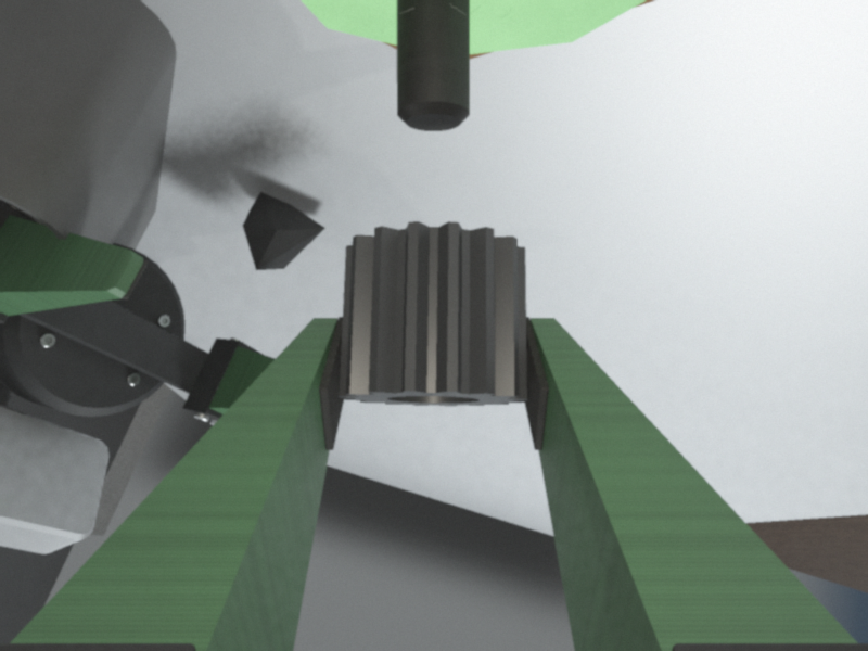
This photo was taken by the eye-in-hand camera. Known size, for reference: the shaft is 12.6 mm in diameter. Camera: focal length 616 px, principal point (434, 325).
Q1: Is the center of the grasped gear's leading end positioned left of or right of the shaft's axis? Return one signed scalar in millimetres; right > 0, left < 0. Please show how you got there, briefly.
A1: Leading end at (435, 253), shaft at (433, 123)
Gap along the axis ≈ 23.2 mm
Pushed straight on, it lands at (435, 108)
Its miss has a component of 2.3 px right
Scale that way ≈ 6.0 px/mm
Offset = 2.3 / 6.0 = 0.4 mm
Answer: 0.4

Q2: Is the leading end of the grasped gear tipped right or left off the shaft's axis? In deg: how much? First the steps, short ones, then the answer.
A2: Leading end at (435, 253)
20 mm back along its center line: (433, 376)
If it were straight, that would be at (435, 377)
The difference has a component of 2.0 px left
At about 6.32 px/mm, that's 2.0 / 6.32 = 0.3 mm
Its rear end leans asin(0.3 / 20) = 1° that way, so its leading end points right
Answer: 1° right

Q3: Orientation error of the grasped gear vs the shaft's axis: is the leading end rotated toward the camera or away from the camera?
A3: Away

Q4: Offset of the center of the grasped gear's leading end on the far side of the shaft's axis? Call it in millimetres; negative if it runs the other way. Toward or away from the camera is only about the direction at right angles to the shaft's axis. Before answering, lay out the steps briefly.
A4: Leading end at (435, 253), shaft at (433, 123)
Gap along the axis ≈ 23.2 mm
Pushed straight on, it lands at (435, 108)
Its miss has a component of 14.2 px toward the camera
Scale that way ≈ 1.98 px/mm
Offset = 14.2 / 1.98 = 7.2 mm
Answer: -7.2
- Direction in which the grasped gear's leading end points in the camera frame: [0.02, -0.98, 0.20]
